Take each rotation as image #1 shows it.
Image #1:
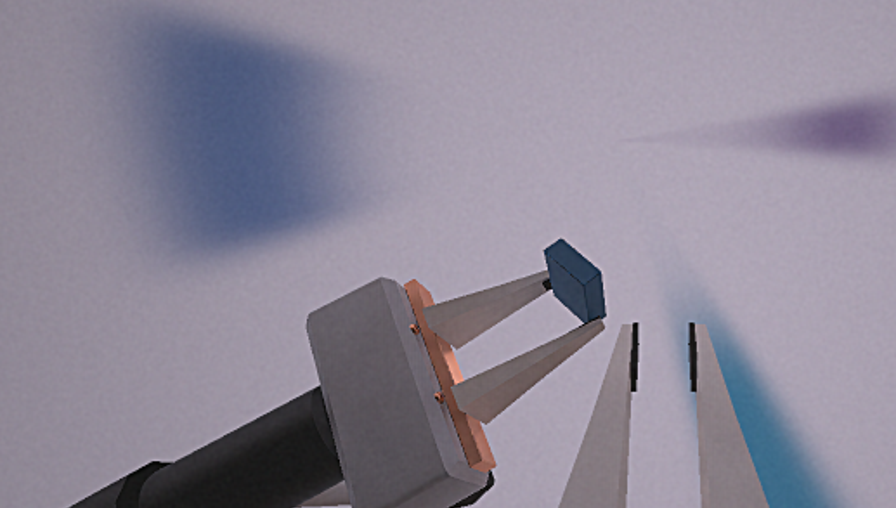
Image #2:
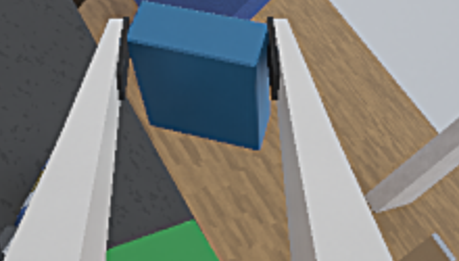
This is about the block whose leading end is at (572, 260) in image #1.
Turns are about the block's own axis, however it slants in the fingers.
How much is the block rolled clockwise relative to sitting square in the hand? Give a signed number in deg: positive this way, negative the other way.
-17
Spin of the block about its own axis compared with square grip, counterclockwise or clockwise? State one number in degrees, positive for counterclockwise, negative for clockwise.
17
